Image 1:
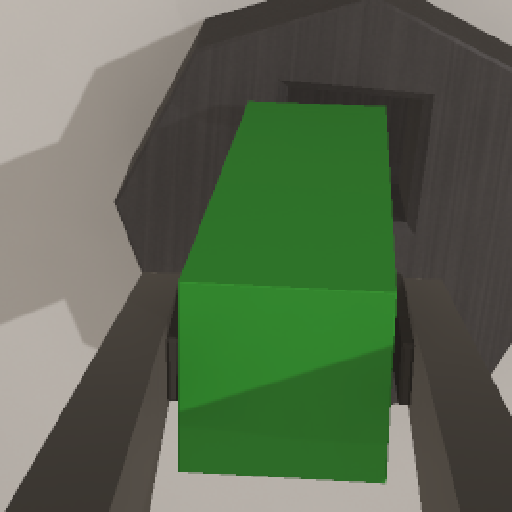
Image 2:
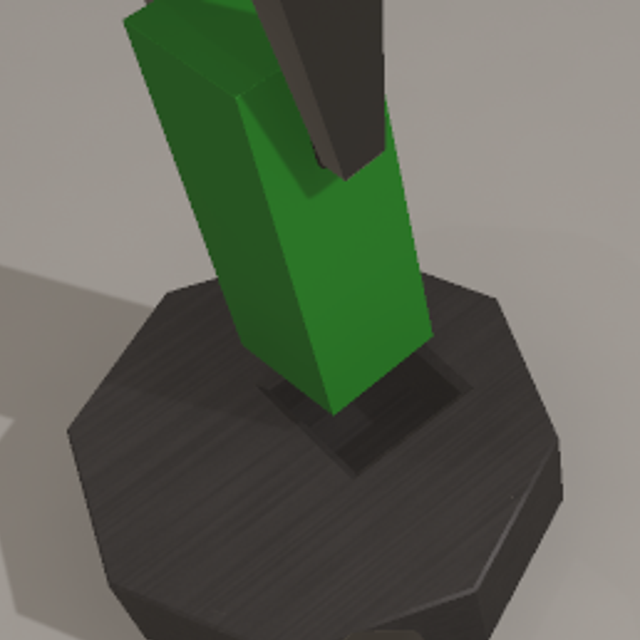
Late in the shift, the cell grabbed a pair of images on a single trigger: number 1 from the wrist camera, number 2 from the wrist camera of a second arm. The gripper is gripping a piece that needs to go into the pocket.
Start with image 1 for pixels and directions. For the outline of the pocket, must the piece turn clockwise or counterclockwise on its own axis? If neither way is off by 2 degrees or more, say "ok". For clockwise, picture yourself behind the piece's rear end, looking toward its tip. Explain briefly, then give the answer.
Across its tip, its midline runs from (247, 165) to (383, 171)
Matched to the pocket, that would run from (248, 160) to (382, 176)
So it's rolled about 4° counterclockwise
Answer: clockwise

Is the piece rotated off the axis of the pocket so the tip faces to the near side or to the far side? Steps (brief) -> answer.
Tip at (315, 168)
50 mm back along its center line: (298, 290)
If it were straight, that would be at (318, 304)
The difference has a component of 15.2 px to the near side
At about 6.1 px/mm, that's 15.2 / 6.1 = 2.5 mm
Its rear end leans asin(2.5 / 50) = 3° that way, so its tip points to the far side
Answer: far side

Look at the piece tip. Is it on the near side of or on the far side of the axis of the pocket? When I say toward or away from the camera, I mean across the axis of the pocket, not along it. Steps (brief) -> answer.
Image 1: tip at (315, 168), pocket at (348, 159)
Image 2: tip at (338, 341), pocket at (364, 386)
Let g be the gap along the axis, d the offset away from image 1's camera, and s the offset to the right in image 1
s ≈ -6.7 mm
In image 1 it looks 1.1 mm out along the axis: 0.39 g + 0.92 d + 0.04 s = 1.1
In image 2 it looks 9.7 mm out along the axis: 0.59 g - 0.48 d - 0.66 s = 9.7
Solving: g = 7.6 mm, d = -1.7 mm
Answer: near side

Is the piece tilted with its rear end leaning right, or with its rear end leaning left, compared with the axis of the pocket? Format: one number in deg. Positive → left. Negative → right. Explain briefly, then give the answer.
Tip at (315, 168)
50 mm back along its center line: (298, 290)
If it were straight, that would be at (318, 304)
The difference has a component of 19.3 px left
At about 6.85 px/mm, that's 19.3 / 6.85 = 2.8 mm
Its rear end leans asin(2.8 / 50) = 3° that way, so its tip points right
Answer: +3

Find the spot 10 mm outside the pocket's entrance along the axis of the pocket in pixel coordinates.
(350, 180)

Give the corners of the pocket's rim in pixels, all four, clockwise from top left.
(287, 89), (424, 102), (407, 226), (275, 214)

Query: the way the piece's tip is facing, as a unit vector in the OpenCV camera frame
[0.05, -0.23, 0.97]

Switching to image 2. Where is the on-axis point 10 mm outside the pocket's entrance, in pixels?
(355, 356)

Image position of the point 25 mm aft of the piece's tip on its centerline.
(312, 249)

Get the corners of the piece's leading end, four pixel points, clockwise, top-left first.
(242, 345), (342, 270), (433, 336), (333, 416)

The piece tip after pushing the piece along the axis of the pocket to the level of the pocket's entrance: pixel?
(344, 364)

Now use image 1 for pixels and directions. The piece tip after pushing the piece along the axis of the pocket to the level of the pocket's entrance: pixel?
(315, 153)

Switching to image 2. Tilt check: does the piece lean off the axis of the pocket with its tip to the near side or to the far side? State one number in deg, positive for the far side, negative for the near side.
-4
